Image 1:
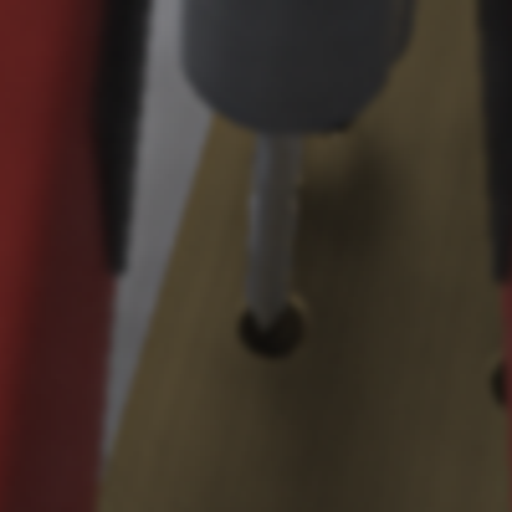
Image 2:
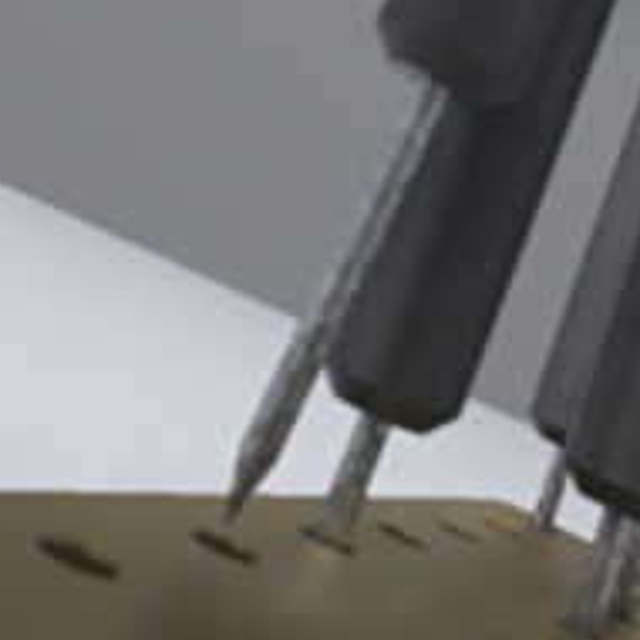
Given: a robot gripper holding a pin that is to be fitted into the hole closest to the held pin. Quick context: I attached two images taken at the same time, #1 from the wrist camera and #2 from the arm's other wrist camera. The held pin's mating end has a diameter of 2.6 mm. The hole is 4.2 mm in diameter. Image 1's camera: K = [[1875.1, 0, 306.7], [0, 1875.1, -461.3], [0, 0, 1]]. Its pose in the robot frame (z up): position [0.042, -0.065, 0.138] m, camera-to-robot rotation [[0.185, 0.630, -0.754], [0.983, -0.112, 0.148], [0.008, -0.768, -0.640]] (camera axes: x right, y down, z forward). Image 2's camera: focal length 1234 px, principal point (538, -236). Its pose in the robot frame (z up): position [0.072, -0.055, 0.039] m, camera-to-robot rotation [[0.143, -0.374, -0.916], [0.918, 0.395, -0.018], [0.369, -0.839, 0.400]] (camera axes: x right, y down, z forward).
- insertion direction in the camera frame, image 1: [-0.01, 0.77, 0.64]
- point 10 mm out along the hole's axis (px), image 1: (271, 241)
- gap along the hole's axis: 1.4 mm
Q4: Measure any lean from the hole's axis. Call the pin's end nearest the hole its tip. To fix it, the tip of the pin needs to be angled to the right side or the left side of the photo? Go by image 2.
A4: It needs to be angled to the right side.
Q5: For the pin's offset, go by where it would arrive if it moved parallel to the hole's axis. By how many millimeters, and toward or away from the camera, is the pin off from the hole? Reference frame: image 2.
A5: 0.8 mm toward the camera.
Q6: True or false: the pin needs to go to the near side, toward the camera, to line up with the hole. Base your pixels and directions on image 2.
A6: False
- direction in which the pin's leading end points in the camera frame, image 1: [-0.05, 0.77, 0.64]
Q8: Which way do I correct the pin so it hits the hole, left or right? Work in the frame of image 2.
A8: right
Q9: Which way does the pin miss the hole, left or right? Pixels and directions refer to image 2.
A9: left
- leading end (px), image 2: (226, 521)
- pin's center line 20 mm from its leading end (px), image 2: (377, 204)
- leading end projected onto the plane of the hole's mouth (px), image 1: (264, 337)
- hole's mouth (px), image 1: (272, 323)
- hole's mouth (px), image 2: (226, 547)
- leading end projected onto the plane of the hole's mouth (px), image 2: (215, 545)
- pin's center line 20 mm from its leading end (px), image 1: (277, 151)
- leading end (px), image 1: (264, 326)
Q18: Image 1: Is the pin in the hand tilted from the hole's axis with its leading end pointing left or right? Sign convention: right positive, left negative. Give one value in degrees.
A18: -2.5
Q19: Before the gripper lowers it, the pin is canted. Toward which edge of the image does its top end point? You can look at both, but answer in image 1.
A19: Right
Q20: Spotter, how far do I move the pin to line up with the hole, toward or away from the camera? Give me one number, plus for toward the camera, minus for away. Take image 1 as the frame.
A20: -0.9 mm
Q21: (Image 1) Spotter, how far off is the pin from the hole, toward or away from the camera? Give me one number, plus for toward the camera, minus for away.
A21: +0.9 mm
